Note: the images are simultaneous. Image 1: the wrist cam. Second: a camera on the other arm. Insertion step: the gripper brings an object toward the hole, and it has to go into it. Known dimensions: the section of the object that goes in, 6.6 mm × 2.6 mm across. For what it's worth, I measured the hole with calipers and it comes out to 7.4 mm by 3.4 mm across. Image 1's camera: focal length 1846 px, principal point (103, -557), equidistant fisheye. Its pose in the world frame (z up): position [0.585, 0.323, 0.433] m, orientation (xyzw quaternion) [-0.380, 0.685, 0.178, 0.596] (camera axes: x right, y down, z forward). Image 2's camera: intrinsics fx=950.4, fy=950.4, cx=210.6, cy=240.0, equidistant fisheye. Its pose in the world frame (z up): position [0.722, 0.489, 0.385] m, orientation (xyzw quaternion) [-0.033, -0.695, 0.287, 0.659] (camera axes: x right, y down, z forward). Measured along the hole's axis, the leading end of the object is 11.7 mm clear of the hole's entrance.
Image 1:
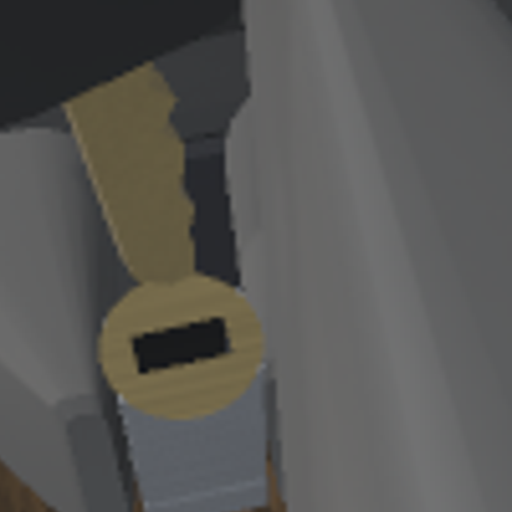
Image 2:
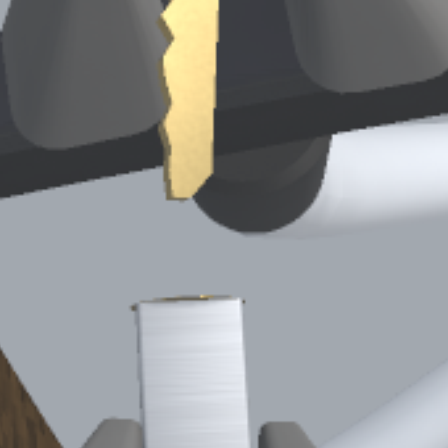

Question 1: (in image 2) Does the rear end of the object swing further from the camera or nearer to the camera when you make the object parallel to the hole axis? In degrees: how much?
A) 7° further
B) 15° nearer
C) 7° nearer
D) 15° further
A
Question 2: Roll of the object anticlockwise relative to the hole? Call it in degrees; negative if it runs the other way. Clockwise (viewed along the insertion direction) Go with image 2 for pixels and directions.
14
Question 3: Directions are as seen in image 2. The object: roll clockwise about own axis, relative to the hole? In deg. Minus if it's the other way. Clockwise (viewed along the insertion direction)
-14
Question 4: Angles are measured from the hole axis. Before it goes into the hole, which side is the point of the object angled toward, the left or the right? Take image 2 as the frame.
It's angled toward the left.
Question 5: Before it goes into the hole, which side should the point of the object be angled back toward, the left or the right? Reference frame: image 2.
It should be angled back toward the right.
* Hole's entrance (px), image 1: (181, 345)
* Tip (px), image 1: (175, 266)
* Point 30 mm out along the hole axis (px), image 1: (156, 170)
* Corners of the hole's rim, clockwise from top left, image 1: (129, 336), (223, 316), (233, 353), (138, 374)
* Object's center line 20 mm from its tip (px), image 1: (123, 113)
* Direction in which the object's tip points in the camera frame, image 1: [0.19, 0.82, 0.54]
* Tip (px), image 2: (178, 199)
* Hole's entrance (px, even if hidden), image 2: (187, 305)
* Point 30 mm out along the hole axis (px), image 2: (174, 52)
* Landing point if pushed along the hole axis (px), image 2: (183, 303)
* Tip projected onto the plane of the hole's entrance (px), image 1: (183, 327)
